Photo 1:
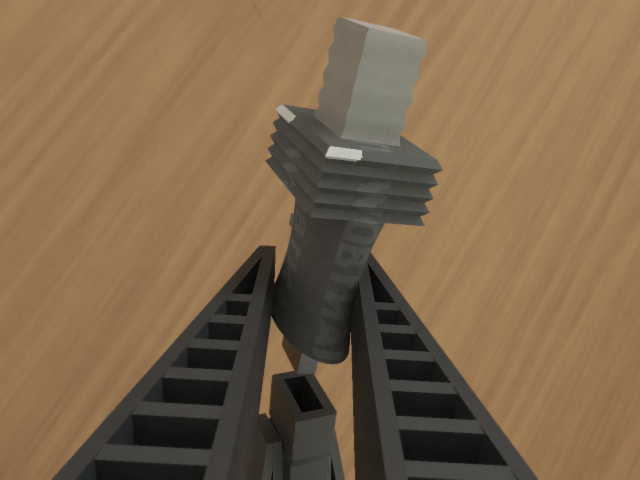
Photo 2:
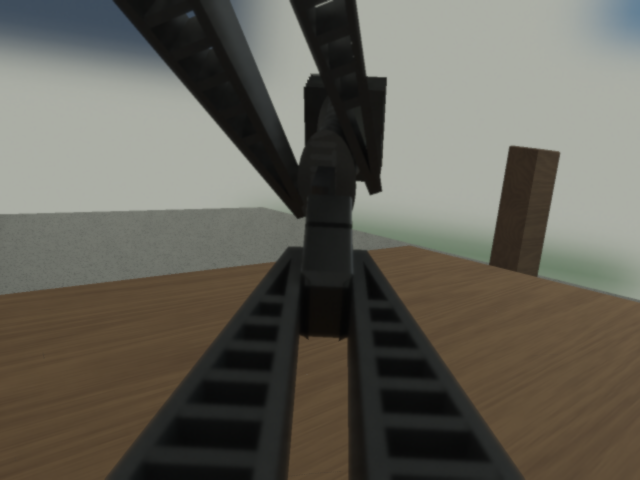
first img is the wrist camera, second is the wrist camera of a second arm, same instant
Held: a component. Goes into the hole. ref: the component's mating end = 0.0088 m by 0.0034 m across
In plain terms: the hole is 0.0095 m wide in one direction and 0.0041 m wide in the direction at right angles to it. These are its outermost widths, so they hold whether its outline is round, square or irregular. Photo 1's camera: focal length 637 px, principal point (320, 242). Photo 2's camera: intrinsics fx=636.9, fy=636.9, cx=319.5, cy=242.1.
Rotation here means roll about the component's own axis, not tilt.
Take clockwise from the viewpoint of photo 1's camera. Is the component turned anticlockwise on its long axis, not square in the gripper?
Yes
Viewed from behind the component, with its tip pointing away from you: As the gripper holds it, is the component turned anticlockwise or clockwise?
Anticlockwise
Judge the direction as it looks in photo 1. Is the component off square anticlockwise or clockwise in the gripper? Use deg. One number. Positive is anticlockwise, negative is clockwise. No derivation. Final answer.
21
